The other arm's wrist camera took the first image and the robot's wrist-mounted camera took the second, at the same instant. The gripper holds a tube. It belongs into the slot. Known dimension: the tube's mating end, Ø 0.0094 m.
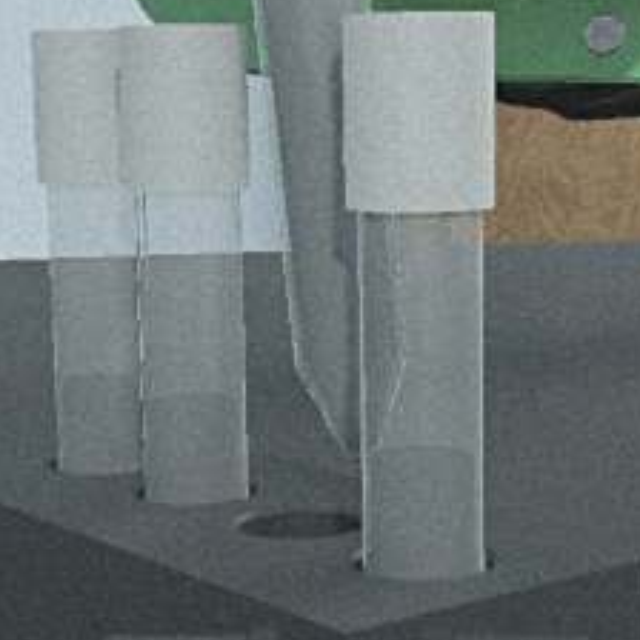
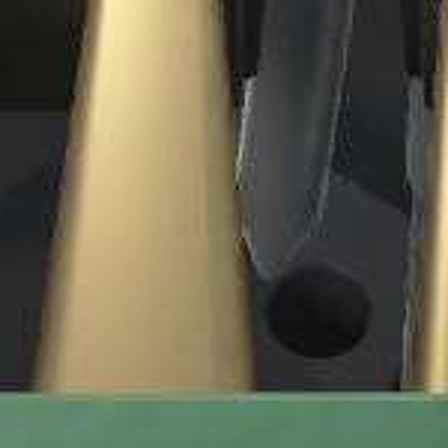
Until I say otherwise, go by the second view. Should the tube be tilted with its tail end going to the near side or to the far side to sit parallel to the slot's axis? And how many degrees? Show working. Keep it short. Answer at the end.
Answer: If it were straight, the tube would be seen about 43° from end-on
It's seen about 44° from end-on
Its tail end leans 44 - 43 = 1° to the far side, so its tip points to the near side
Answer: near side, 1°
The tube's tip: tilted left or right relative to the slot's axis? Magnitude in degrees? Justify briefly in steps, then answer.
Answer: Tip at [269, 270]
30 mm back along its center line: [302, 25]
If it were straight, that would be at [273, 27]
The difference has a component of 28.1 px right
At about 10.24 px/mm, that's 28.1 / 10.24 = 2.7 mm
Its tail end leans asin(2.7 / 30) = 5° that way, so its tip points left
Answer: left, 5°
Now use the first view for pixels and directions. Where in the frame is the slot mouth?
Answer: [301, 521]
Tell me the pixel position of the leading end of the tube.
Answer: [362, 459]
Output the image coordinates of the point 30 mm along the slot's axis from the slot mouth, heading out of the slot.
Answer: [293, 168]
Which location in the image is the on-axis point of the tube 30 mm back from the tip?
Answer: [322, 102]
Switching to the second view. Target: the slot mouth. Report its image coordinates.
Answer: [319, 308]
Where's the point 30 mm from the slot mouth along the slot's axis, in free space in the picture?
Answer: [327, 72]
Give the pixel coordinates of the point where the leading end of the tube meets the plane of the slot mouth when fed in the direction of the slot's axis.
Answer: [268, 311]
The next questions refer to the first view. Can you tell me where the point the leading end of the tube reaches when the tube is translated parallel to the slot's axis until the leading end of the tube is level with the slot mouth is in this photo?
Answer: [363, 522]
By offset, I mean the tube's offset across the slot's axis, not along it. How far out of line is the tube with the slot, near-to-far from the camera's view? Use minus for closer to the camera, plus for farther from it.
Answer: -0.9 mm
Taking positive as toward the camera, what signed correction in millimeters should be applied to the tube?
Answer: -0.9 mm
